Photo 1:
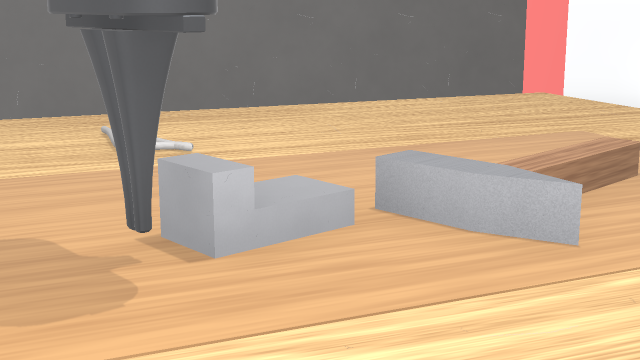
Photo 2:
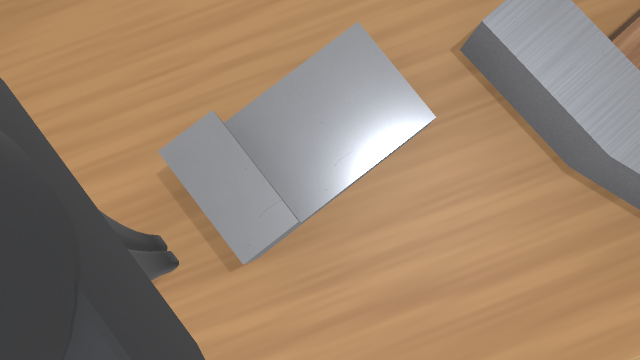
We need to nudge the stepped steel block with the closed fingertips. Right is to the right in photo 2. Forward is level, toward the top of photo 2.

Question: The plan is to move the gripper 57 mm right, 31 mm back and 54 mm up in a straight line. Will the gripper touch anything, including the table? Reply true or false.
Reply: false
